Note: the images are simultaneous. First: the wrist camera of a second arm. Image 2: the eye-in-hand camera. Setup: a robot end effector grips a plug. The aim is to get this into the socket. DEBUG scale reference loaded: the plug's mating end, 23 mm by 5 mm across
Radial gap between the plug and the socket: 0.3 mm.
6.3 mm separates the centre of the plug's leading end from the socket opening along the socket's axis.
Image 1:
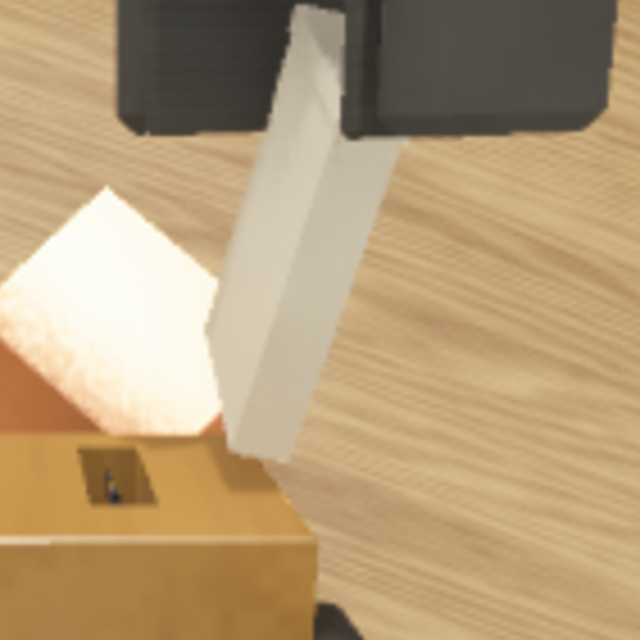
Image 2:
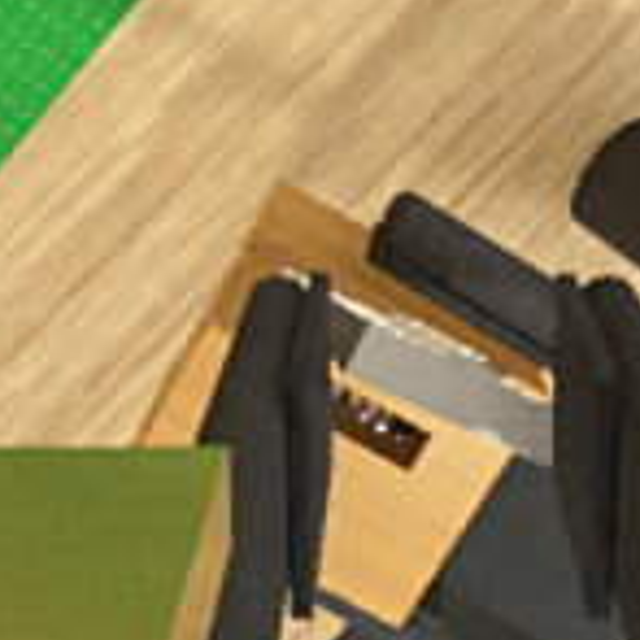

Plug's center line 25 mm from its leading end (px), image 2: [445, 385]

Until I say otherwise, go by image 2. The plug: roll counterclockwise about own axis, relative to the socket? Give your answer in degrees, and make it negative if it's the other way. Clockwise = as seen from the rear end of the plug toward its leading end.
1

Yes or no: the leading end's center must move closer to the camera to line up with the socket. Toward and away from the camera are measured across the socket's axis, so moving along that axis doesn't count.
No

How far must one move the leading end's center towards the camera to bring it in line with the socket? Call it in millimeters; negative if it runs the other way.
-12
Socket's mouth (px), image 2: [335, 406]

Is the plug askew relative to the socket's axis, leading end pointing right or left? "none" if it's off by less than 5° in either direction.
Left

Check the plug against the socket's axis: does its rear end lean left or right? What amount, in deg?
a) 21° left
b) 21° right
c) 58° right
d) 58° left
b
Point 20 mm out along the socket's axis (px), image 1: [119, 235]
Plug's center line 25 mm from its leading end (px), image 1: [335, 110]
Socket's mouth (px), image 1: [115, 474]
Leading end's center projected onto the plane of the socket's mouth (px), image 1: [239, 466]
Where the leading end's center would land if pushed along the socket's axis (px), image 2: [360, 314]
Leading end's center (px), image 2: [359, 328]
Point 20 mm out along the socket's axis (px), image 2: [329, 465]

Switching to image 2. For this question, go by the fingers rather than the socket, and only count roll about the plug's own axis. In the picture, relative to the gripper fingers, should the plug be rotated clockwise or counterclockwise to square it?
It should be rotated counterclockwise.

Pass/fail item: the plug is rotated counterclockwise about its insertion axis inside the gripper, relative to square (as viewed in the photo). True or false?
False
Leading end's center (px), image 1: [242, 394]

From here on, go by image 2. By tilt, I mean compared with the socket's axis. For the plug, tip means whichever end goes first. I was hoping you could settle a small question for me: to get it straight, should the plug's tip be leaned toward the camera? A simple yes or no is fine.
Yes

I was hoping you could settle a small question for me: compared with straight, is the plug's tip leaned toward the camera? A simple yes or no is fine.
No

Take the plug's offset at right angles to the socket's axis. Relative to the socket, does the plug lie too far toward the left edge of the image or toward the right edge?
It lies too far toward the right edge.

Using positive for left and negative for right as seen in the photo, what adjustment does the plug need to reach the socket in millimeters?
+2 mm

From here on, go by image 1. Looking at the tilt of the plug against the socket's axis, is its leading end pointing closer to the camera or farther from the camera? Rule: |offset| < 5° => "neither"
Farther

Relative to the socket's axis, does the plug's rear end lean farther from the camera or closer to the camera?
Closer
